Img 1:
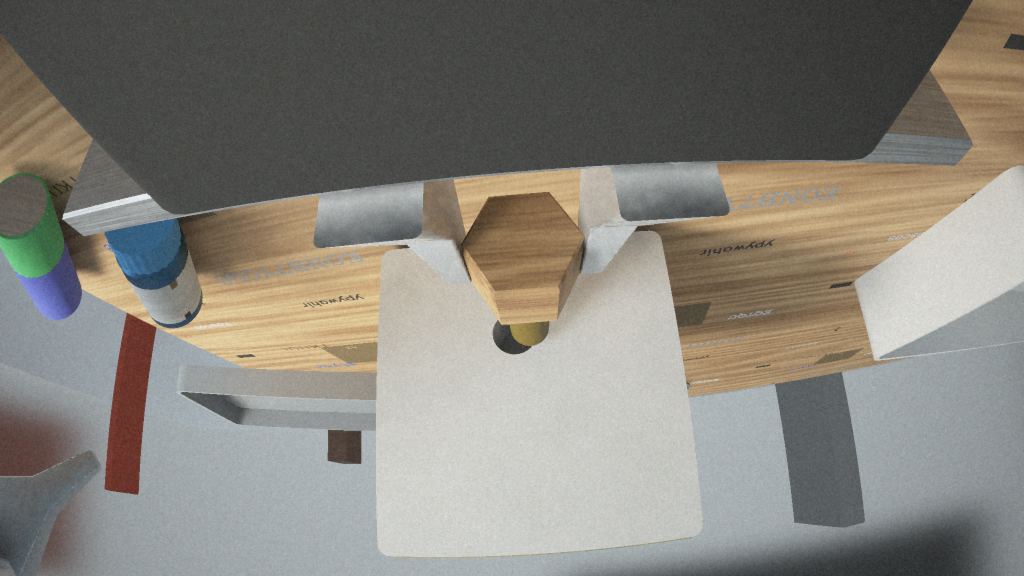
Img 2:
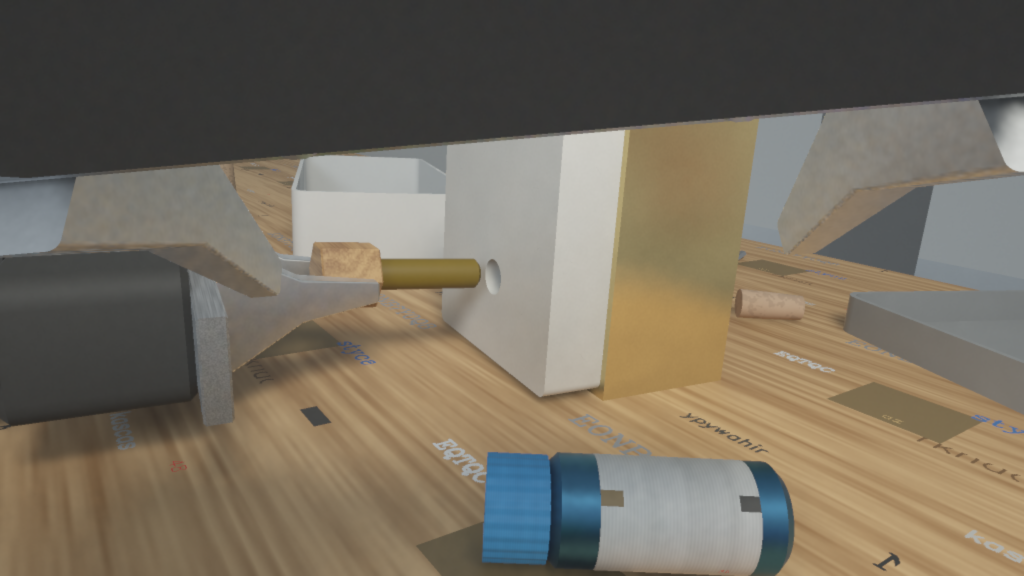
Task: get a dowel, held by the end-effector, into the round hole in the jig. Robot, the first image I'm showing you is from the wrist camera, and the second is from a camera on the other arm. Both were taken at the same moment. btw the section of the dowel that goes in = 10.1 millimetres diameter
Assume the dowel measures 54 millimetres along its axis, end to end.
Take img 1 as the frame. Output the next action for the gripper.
Swing the dowel's tail end 3 deg away from the camera, pivoting on its tip. Move the dowel 4 mm left and 1 mm away from the camera. Then slide it straight in.
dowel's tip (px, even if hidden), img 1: (530, 328)
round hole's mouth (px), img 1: (514, 333)
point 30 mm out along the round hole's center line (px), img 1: (507, 289)
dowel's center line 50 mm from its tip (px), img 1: (523, 249)
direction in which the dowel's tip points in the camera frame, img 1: [0.06, 0.35, 0.94]
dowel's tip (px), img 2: (476, 273)
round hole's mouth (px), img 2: (492, 276)
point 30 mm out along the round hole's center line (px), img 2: (408, 282)
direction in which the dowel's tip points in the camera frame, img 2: [0.88, -0.02, 0.47]
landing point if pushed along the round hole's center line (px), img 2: (487, 272)
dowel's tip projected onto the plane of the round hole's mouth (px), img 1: (530, 333)
